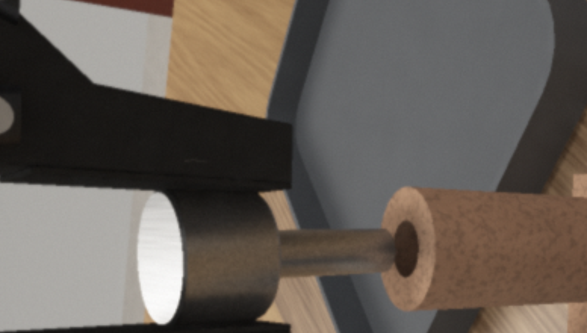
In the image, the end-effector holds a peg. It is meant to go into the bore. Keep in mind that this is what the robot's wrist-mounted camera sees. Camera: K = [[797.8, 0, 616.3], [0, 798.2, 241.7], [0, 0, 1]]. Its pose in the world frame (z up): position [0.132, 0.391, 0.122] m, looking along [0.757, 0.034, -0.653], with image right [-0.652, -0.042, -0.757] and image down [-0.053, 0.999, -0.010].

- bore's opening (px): (405, 248)
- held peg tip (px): (383, 250)
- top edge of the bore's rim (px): (405, 220)
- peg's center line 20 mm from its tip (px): (267, 254)
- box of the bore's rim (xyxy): [392, 220, 418, 277]
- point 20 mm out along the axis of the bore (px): (284, 248)
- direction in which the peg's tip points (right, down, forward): [0.68, -0.02, 0.73]
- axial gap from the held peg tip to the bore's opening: 2.0 mm
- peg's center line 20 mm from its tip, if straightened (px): (262, 249)
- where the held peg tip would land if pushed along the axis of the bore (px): (394, 250)
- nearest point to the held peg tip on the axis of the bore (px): (394, 248)

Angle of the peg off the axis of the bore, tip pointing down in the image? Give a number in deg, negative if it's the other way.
-2.0

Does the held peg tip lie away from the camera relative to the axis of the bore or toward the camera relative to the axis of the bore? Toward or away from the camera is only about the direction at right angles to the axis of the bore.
away

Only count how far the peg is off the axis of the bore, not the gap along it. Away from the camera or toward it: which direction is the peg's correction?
Toward the camera.

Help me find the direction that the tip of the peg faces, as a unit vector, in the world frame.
[0.11, -0.03, -0.99]

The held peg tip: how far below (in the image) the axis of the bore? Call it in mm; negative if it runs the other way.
+0.3

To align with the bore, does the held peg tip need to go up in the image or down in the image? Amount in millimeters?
up, 0.3 mm

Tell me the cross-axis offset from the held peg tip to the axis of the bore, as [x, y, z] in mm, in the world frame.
[-4.1, -0.5, 0.0]

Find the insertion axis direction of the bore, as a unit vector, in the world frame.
[0.00, 0.00, -1.00]

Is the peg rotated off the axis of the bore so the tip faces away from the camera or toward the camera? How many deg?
away, 6.0°
